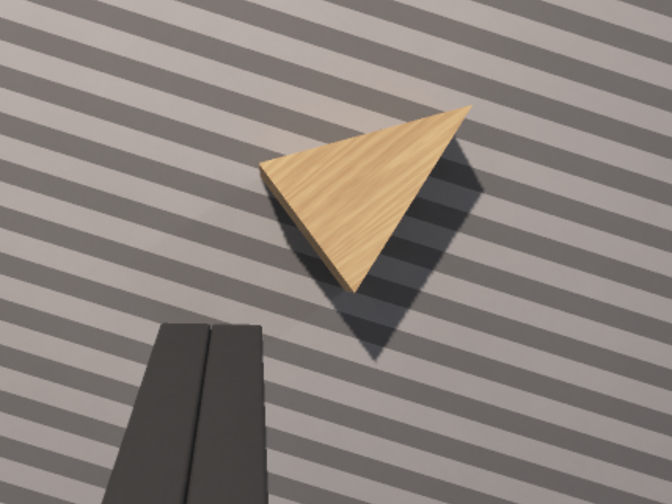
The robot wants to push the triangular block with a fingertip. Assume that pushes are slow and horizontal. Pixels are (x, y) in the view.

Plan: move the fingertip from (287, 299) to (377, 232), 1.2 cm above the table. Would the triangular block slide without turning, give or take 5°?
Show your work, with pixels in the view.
In the view, it goes mostly right.
The center of mass is at (356, 192).
The push's line passes below the center of mass.
Pushing right, below the center of mass, turns it counterclockwise.
Answer: No.
